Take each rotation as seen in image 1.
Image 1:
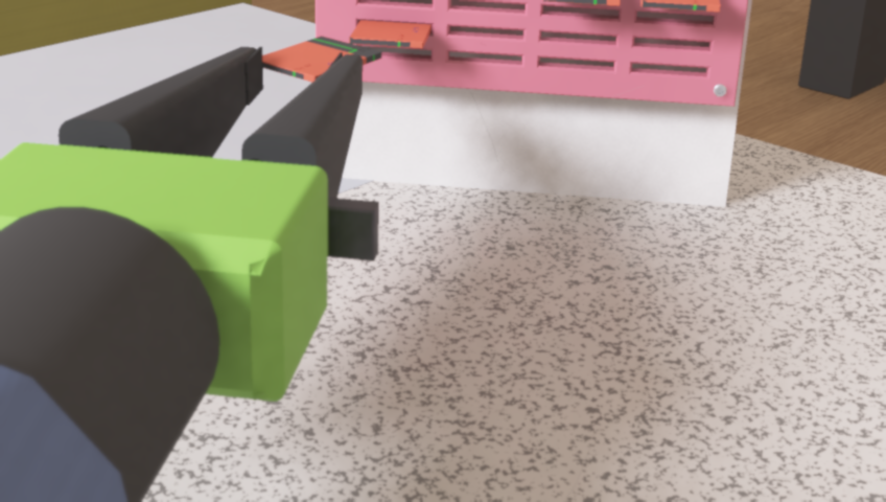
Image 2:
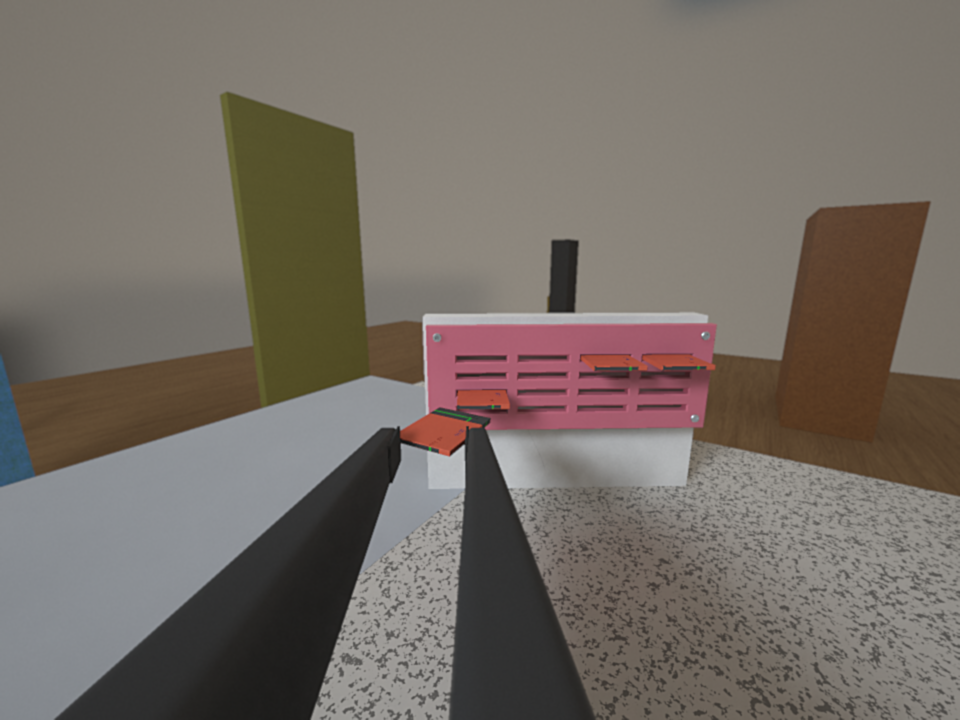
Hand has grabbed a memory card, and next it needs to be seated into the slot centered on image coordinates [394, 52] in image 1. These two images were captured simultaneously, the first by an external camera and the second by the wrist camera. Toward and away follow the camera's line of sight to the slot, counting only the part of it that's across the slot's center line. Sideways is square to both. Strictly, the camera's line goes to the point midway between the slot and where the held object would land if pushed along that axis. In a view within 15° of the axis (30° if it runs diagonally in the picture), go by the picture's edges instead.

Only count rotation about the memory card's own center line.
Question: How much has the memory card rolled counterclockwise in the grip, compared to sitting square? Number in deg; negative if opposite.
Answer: -0.9

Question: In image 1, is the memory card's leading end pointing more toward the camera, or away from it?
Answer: Away
